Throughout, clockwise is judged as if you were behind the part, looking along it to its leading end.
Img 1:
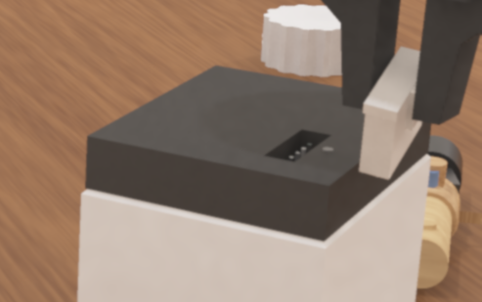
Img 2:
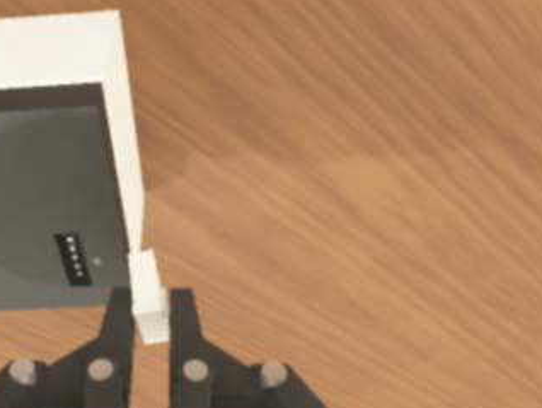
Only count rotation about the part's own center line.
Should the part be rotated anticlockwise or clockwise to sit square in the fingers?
Clockwise

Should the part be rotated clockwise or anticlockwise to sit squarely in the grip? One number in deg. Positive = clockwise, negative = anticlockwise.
+5

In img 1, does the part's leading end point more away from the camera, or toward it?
Away

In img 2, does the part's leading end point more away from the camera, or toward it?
Away
